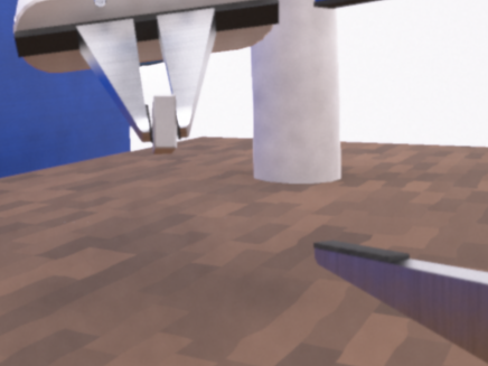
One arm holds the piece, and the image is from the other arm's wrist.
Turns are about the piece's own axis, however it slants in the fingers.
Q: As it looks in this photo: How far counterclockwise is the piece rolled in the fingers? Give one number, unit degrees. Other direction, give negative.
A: -5.9
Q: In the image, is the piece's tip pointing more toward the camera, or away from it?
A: Toward
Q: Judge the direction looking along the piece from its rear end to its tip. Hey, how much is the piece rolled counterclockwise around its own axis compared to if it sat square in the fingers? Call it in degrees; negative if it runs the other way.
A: 5.9
